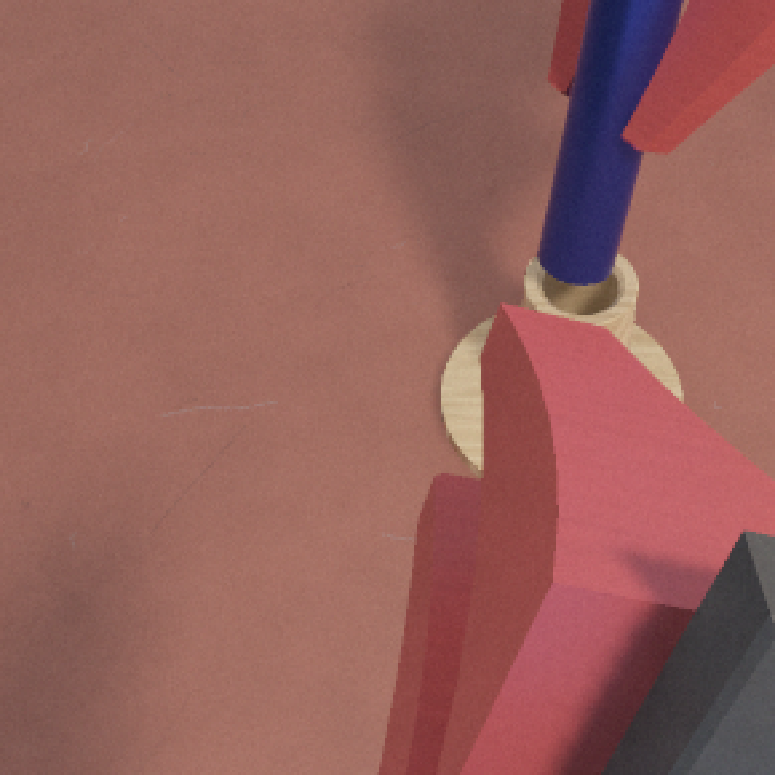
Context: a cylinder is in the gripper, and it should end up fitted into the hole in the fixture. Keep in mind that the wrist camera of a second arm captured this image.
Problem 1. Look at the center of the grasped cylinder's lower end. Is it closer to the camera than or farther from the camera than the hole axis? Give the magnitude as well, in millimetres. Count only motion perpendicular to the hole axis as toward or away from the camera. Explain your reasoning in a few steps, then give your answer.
Tip at [574, 264], hole at [580, 281]
Gap along the axis ≈ 6.4 mm
Pushed straight in, it lands at [573, 279]
Its miss has a component of 1.4 px farther from the camera
Scale that way ≈ 2.69 px/mm
Offset = 1.4 / 2.69 = 0.5 mm
Answer: 0.5 mm farther

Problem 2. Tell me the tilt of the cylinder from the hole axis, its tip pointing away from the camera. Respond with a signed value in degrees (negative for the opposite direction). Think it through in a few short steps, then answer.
If it were straight, the cylinder would be seen about 42° from end-on
It's seen about 51° from end-on
Its rear end leans 51 - 42 = 9° farther from the camera, so its tip points closer to the camera
Answer: -9

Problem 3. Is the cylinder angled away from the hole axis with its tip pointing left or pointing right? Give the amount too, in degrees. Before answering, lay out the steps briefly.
Tip at [574, 264]
50 mm back along its center line: [610, 110]
If it were straight, that would be at [585, 126]
The difference has a component of 24.2 px right
At about 4.12 px/mm, that's 24.2 / 4.12 = 5.9 mm
Its rear end leans asin(5.9 / 50) = 7° that way, so its tip points left
Answer: 7° left
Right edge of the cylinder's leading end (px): [606, 269]
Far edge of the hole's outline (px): [583, 253]
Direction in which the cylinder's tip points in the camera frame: [-0.10, 0.76, 0.65]
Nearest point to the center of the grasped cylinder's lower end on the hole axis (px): [582, 266]
